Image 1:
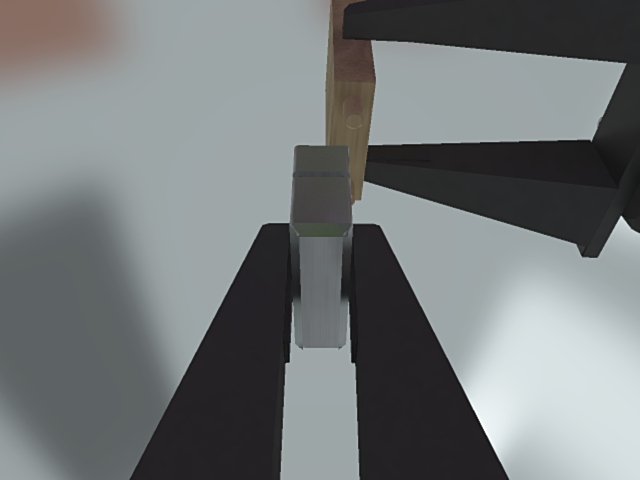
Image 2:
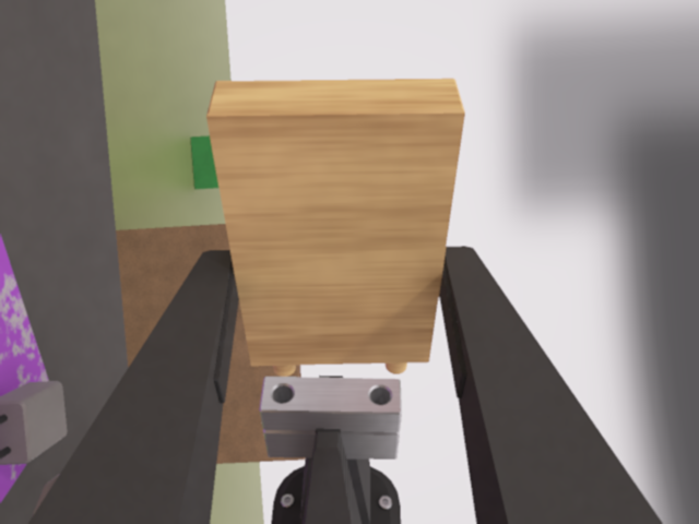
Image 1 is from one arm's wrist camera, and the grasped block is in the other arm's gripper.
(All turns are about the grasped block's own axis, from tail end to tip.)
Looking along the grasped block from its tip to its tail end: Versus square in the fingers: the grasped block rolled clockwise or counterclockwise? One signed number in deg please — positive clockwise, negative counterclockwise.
0.0
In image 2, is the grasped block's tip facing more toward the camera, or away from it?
Away
